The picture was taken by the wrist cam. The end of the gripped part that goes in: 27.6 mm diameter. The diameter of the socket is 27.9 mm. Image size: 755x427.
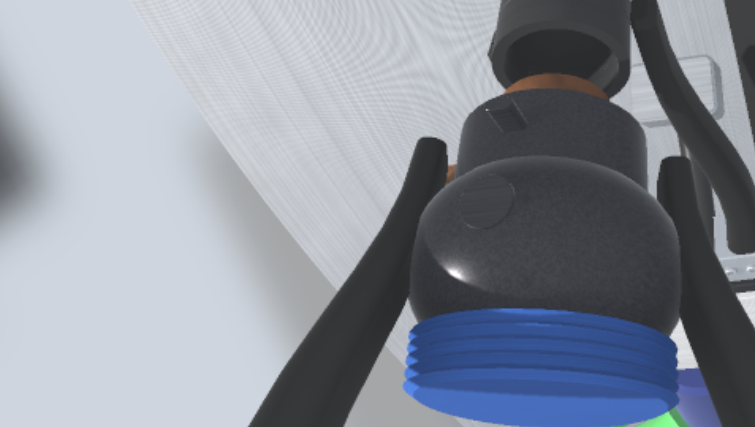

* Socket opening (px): [560, 68]
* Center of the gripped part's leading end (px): [556, 108]
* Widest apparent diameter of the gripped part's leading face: 109 px
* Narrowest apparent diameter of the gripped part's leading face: 65 px
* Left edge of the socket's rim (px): [503, 63]
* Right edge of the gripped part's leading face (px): [610, 111]
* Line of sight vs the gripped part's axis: 54 degrees
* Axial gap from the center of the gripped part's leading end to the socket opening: 8 mm
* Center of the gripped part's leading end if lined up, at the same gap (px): [558, 95]
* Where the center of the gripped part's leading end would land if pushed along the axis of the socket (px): [558, 80]
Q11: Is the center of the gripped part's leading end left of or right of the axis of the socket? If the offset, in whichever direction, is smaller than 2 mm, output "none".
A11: none
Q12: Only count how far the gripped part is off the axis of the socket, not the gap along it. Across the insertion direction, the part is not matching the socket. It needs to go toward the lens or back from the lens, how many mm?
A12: Toward the lens, 5 mm.
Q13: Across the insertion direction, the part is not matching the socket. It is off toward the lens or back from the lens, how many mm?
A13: Back from the lens, 5 mm.
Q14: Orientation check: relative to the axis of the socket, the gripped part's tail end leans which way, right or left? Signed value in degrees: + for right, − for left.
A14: 1
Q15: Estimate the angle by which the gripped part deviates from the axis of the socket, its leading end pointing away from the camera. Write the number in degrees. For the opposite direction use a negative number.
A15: 0
